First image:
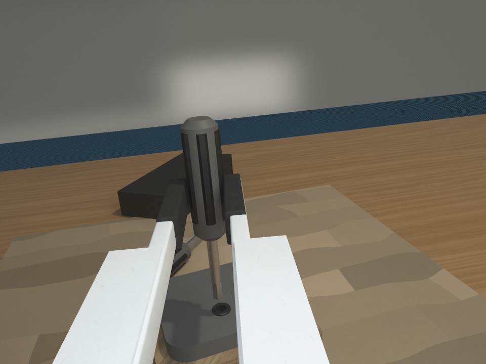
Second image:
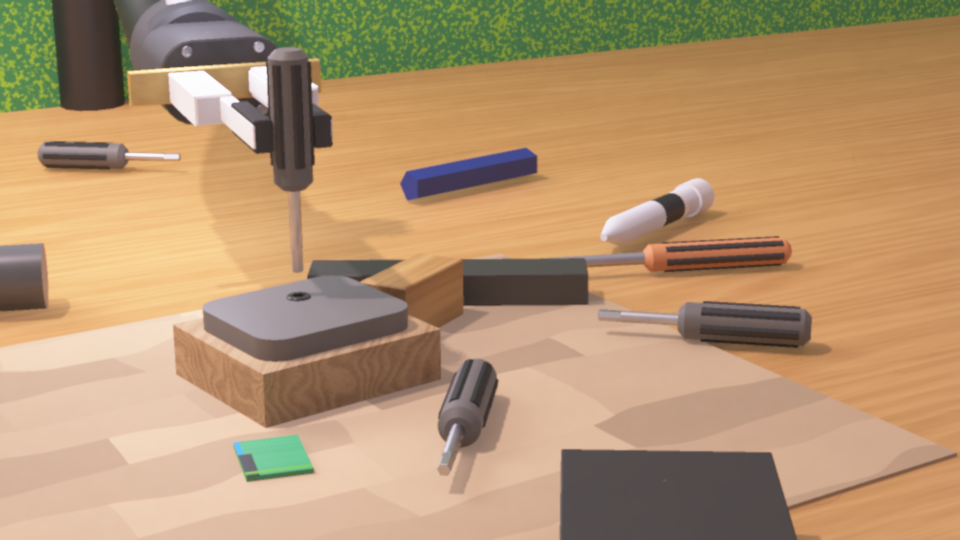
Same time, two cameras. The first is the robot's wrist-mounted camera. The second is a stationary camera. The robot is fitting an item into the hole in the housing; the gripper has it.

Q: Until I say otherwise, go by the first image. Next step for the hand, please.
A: Turn the item 16° anticlockwise, as seen from its rear end. Shift the item 0.9 mm to the right and 3.1 mm away from the viewer. Then slide it straight in.
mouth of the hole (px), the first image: (221, 308)
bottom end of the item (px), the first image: (218, 297)
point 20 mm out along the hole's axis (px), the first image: (217, 275)
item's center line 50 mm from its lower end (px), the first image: (208, 207)
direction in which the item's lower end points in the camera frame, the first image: [0.07, 0.93, 0.35]
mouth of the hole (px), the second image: (298, 295)
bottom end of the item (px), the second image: (297, 271)
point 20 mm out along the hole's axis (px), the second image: (296, 248)
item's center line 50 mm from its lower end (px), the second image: (292, 152)
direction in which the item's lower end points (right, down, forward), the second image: [0.01, 0.95, 0.30]
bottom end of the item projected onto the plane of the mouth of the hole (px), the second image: (298, 292)
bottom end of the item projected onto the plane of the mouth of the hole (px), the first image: (219, 312)
